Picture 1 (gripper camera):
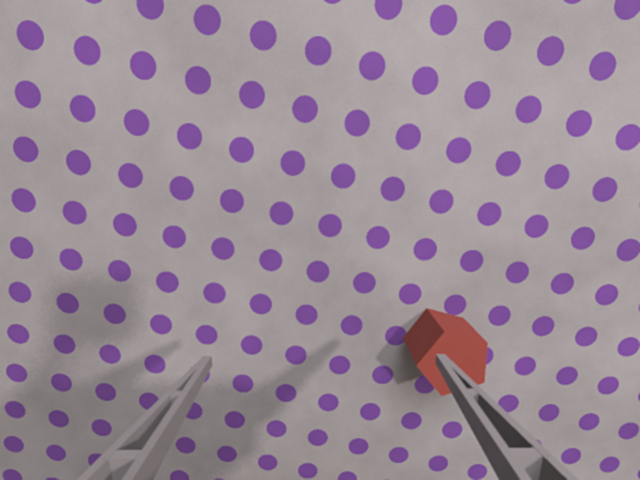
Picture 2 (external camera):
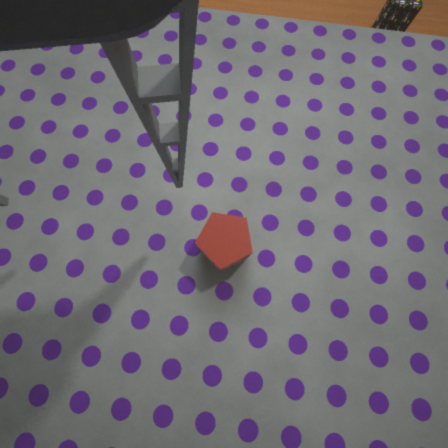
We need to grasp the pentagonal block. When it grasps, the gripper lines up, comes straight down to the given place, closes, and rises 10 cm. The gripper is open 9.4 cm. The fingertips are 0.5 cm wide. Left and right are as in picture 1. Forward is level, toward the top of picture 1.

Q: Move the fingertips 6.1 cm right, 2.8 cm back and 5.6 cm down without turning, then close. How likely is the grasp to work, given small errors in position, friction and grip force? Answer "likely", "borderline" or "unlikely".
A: likely

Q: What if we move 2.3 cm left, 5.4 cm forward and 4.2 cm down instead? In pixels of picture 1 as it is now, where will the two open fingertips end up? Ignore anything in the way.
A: (186, 218) and (369, 216)

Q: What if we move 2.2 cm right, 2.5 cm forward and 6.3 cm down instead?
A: (280, 260) and (437, 258)

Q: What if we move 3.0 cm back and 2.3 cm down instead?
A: (231, 386) and (414, 384)
